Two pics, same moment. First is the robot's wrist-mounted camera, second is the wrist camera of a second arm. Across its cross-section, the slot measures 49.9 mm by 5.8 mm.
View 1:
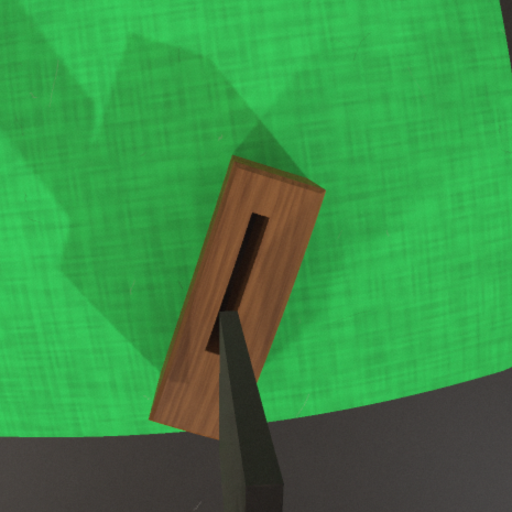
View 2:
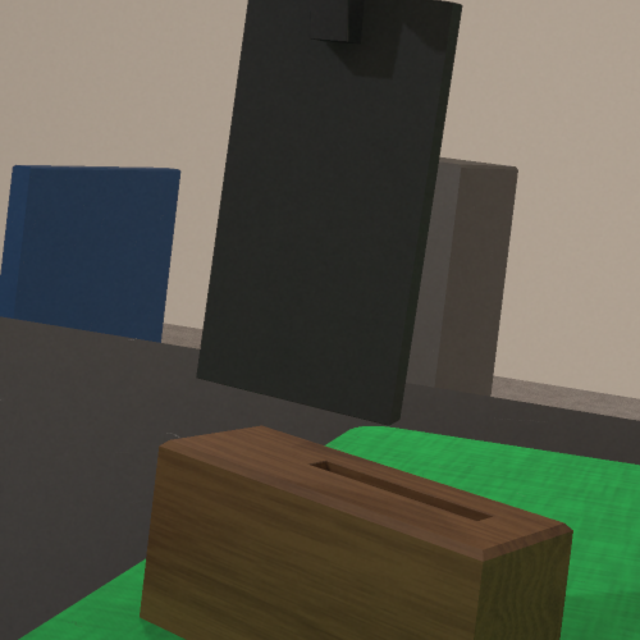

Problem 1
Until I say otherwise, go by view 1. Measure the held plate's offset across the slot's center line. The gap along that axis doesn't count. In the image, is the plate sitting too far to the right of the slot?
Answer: No

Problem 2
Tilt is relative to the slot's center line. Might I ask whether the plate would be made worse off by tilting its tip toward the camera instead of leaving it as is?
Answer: No

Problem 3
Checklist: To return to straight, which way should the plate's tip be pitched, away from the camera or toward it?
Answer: The tip should be pitched 3° toward the camera.

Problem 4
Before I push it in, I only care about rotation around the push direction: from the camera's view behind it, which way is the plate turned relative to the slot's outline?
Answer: Counterclockwise

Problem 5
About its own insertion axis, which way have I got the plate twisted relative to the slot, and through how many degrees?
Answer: Counterclockwise, through 18 degrees.

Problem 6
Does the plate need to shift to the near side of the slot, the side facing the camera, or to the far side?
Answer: near

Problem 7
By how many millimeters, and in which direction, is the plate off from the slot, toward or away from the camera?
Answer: 28.4 mm away from the camera

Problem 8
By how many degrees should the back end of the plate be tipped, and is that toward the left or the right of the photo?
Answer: 3°, toward the left.
